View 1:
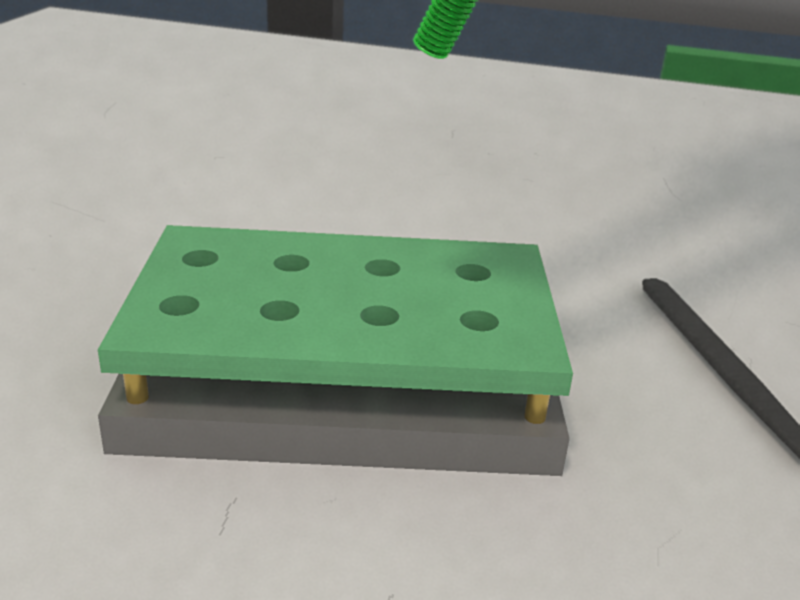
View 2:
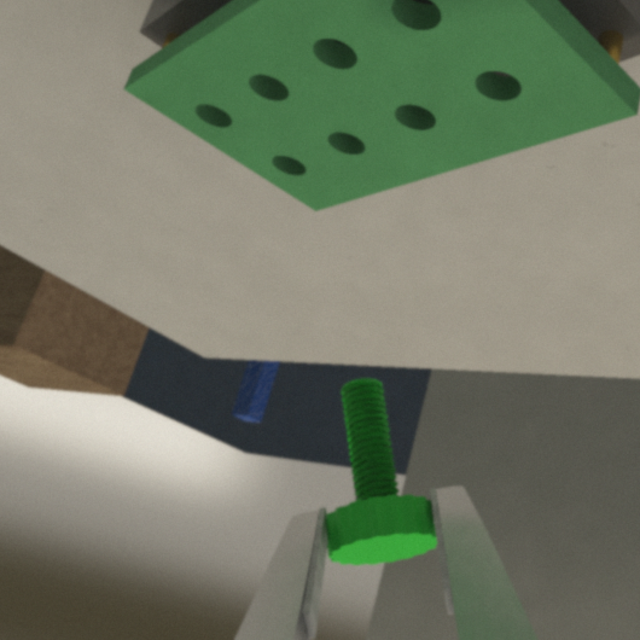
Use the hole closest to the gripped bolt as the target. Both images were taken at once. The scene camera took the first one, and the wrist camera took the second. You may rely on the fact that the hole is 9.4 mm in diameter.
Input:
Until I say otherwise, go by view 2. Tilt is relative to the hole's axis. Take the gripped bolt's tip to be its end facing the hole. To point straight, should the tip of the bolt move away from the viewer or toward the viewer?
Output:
toward
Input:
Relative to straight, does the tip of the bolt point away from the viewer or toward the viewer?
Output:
away
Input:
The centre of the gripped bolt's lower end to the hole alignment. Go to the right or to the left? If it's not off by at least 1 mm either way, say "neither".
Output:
left
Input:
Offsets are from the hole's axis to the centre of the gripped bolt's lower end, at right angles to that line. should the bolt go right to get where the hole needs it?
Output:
no
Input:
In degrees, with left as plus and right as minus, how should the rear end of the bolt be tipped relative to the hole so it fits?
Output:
+21°
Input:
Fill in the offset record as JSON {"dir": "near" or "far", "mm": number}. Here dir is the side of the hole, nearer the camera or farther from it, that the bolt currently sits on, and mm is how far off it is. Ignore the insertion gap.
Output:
{"dir": "near", "mm": 6}
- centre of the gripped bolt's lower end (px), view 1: (430, 48)
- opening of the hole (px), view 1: (379, 315)
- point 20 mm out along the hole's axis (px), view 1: (383, 240)
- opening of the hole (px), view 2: (415, 117)
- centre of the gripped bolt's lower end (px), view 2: (361, 386)
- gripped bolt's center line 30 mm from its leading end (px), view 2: (384, 547)
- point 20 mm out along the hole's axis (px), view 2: (393, 196)
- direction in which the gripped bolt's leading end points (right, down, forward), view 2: [-0.14, -0.86, 0.48]
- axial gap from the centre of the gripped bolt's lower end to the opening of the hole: 63 mm
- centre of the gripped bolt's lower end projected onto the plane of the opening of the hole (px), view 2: (438, 106)
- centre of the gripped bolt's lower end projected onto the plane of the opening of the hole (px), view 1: (411, 315)
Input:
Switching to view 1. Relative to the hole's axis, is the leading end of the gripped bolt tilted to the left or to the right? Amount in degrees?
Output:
left, 22°
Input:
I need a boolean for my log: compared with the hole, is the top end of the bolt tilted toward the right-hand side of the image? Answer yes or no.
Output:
yes
